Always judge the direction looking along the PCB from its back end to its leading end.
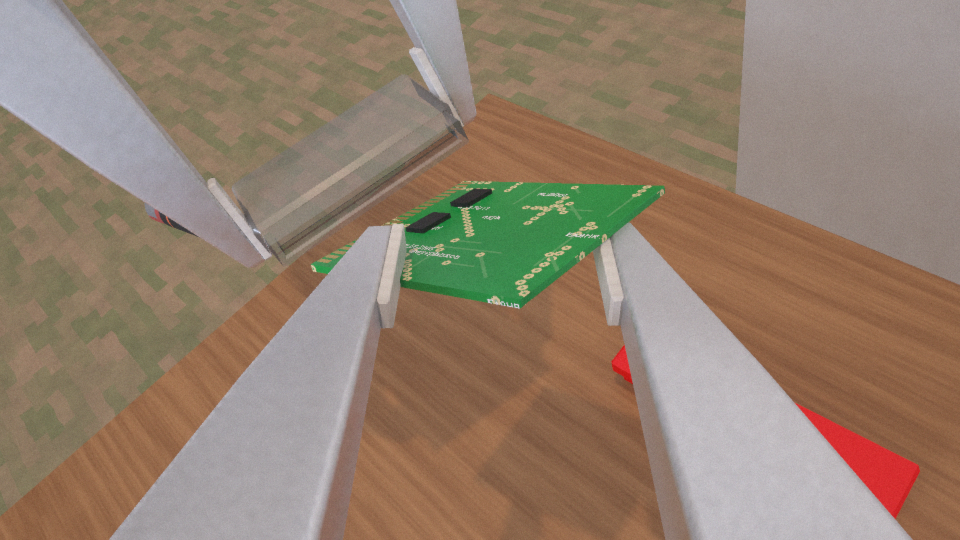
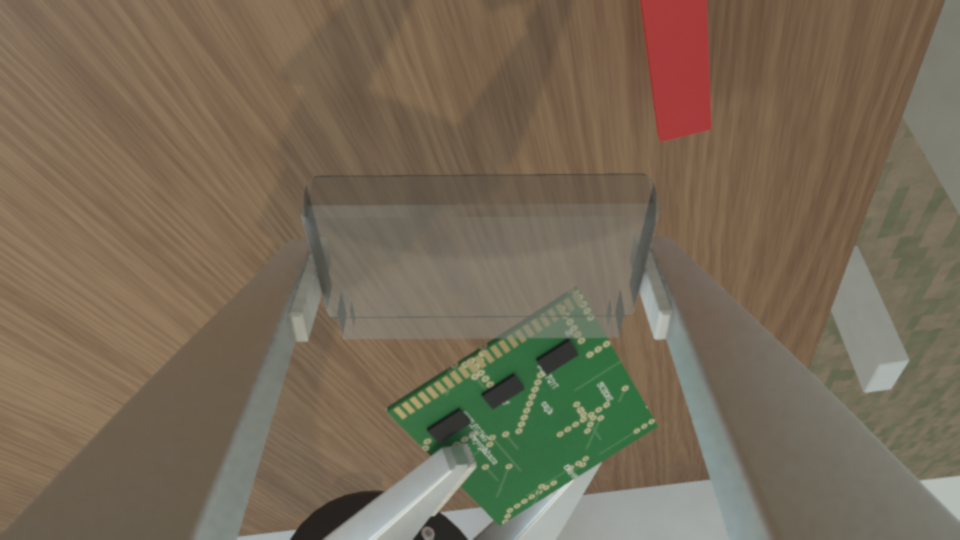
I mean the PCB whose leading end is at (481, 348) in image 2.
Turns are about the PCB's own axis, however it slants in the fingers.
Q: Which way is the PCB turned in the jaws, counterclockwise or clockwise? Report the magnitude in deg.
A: counterclockwise, 17.4°

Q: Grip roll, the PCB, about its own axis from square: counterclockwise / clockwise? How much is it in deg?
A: counterclockwise, 17.4°
